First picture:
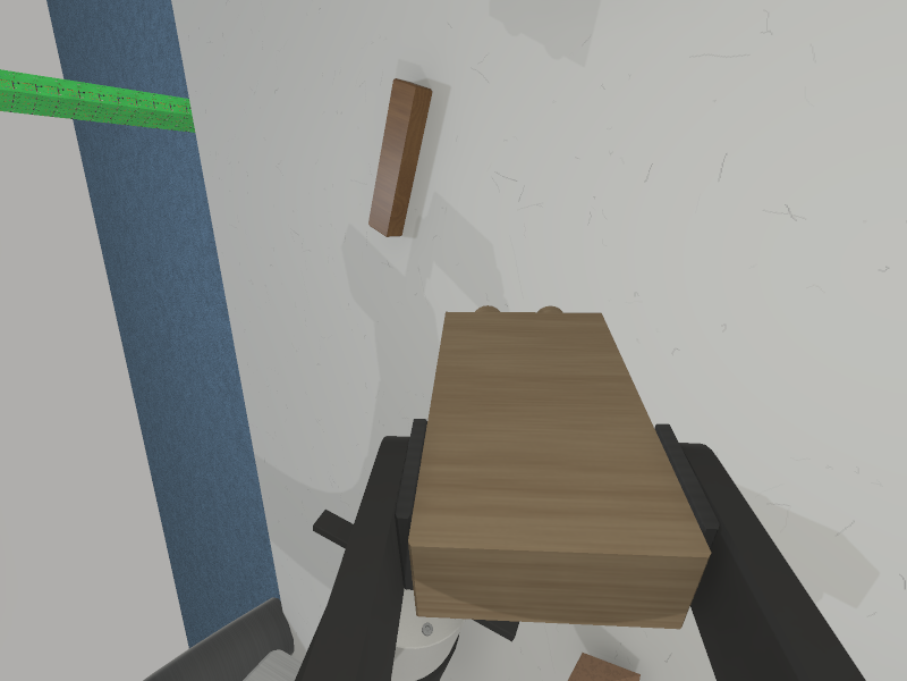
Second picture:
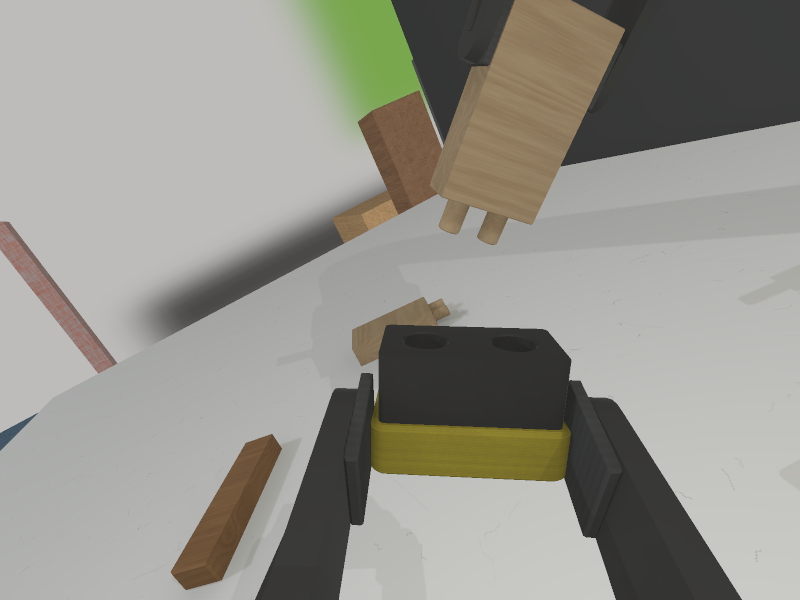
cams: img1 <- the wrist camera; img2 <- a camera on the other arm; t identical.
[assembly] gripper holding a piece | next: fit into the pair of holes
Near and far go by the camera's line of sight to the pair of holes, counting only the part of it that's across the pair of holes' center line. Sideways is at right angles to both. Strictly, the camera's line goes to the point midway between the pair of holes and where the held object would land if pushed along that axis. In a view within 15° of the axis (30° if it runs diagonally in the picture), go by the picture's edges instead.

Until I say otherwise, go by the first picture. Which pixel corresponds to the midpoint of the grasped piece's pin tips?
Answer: [518, 318]
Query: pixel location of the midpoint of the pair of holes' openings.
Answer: [422, 517]
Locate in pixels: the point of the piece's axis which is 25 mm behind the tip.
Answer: [524, 368]
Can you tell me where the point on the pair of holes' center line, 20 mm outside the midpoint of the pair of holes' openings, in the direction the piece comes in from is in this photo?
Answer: [399, 554]
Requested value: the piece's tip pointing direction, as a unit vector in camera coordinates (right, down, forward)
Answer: [0.06, -0.51, 0.86]
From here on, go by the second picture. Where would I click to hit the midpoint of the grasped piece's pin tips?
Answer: [467, 235]
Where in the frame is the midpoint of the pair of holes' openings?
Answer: [469, 341]
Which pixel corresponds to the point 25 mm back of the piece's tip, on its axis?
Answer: [493, 173]
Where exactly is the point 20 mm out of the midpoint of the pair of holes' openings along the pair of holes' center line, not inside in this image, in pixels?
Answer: [475, 238]
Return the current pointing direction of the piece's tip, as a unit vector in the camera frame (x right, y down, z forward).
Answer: [-0.32, 0.86, 0.40]
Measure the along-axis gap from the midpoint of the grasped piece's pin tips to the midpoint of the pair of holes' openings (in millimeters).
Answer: 9.7
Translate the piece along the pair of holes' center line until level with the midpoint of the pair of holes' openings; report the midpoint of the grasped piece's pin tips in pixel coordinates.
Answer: [466, 260]
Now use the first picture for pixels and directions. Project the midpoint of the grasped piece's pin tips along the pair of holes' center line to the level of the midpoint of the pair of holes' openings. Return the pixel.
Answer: [524, 310]
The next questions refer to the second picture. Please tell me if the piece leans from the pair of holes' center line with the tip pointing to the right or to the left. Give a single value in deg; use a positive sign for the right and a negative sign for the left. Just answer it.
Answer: -19
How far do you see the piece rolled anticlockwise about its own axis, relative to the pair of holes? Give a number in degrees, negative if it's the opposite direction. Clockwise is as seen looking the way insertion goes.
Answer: +17
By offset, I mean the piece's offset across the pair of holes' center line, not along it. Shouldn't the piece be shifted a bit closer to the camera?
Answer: Yes
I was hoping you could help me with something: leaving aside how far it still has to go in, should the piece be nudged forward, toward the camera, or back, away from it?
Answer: forward
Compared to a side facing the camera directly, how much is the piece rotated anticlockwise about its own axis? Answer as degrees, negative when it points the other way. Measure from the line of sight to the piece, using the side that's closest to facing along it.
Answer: +26
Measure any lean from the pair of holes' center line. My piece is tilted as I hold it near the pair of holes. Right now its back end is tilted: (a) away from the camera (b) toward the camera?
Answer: b
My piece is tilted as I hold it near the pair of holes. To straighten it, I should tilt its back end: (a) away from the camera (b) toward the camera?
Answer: a
